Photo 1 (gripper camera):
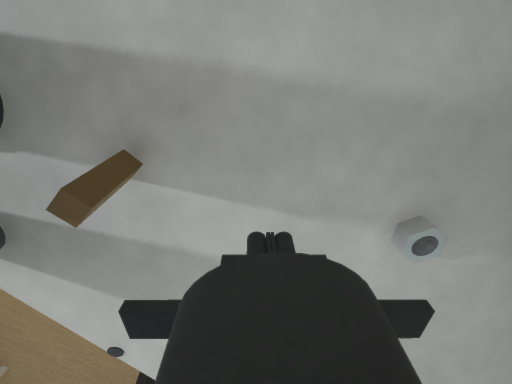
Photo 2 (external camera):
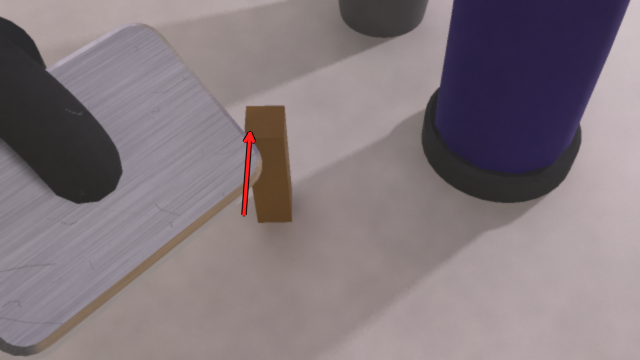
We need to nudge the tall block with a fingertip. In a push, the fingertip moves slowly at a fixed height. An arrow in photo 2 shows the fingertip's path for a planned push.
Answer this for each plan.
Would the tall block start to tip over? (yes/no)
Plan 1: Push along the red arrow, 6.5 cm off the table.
yes
